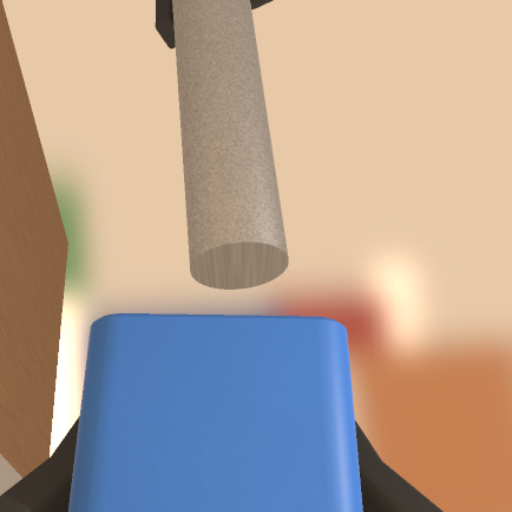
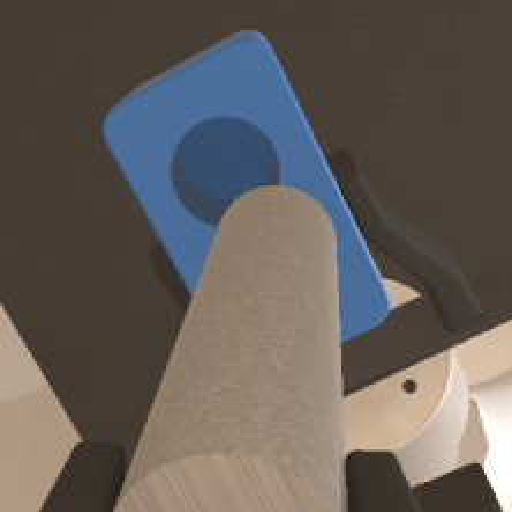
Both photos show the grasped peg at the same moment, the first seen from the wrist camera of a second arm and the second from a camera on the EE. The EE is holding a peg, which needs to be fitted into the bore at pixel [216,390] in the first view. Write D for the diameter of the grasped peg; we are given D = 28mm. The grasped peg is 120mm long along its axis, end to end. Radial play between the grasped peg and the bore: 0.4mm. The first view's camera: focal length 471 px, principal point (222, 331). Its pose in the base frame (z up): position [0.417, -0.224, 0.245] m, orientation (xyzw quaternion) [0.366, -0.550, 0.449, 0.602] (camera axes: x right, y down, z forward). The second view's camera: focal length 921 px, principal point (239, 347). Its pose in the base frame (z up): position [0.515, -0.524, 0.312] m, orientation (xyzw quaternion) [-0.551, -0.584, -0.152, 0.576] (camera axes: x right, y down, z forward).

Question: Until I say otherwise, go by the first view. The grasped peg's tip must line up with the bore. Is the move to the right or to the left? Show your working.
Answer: Tip at (239, 268), bore at (216, 390)
Gap along the axis ≈ 31.5 mm
Pushed straight in, it lands at (239, 376)
Its miss has a component of 22.6 px to the right
Scale that way ≈ 3.65 px/mm
Offset = 22.6 / 3.65 = 6.2 mm
Answer: Left

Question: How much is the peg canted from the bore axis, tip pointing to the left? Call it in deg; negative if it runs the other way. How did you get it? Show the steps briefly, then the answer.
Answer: Tip at (239, 268)
50 mm back along its center line: (224, 128)
If it were straight, that would be at (239, 129)
The difference has a component of 14.7 px to the left
At about 3.12 px/mm, that's 14.7 / 3.12 = 4.7 mm
Its back end leans asin(4.7 / 50) = 5° that way, so its tip points to the right
Answer: -5

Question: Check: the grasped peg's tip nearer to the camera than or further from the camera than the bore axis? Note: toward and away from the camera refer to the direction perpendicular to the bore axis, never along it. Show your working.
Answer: Tip at (239, 268), bore at (216, 390)
Gap along the axis ≈ 31.5 mm
Pushed straight in, it lands at (239, 376)
Its miss has a component of 14.2 px nearer to the camera
Scale that way ≈ 0.93 px/mm
Offset = 14.2 / 0.93 = 15.3 mm
Answer: Nearer

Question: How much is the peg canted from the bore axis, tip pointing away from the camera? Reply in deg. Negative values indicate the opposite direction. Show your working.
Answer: Tip at (239, 268)
50 mm back along its center line: (224, 128)
If it were straight, that would be at (239, 129)
The difference has a component of 1.6 px nearer to the camera
At about 2.37 px/mm, that's 1.6 / 2.37 = 0.7 mm
Its back end leans asin(0.7 / 50) = 1° that way, so its tip points further from the camera
Answer: 1
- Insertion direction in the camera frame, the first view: [-0.01, 0.93, -0.36]
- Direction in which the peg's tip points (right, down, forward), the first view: [0.08, 0.93, -0.35]
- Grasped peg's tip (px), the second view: (275, 244)
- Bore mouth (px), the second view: (225, 173)
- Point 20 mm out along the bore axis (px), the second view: (223, 188)
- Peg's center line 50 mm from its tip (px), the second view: (262, 327)
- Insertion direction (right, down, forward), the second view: [0.00, -0.35, 0.94]
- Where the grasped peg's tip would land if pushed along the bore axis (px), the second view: (272, 214)

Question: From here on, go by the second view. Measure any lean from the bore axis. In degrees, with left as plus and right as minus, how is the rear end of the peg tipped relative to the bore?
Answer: +5°

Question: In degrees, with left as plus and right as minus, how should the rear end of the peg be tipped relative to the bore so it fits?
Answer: -5°
